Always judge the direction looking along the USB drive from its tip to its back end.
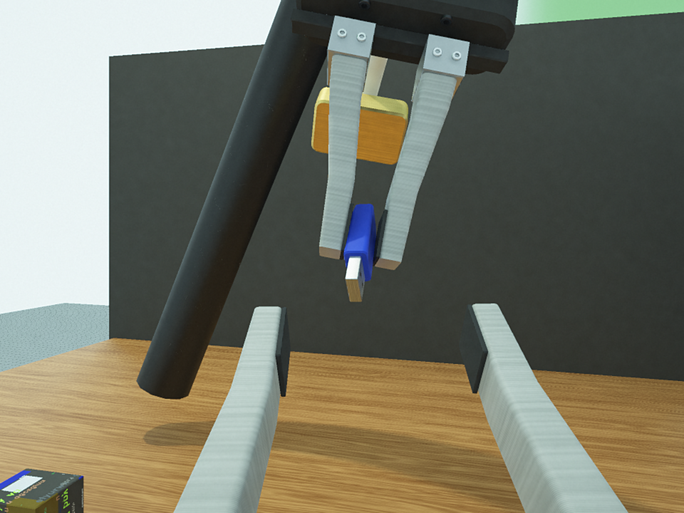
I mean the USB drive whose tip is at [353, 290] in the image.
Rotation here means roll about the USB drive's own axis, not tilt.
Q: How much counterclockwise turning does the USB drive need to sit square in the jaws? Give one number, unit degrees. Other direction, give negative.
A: -17
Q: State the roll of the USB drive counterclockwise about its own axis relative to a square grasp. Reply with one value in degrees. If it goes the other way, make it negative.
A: 17
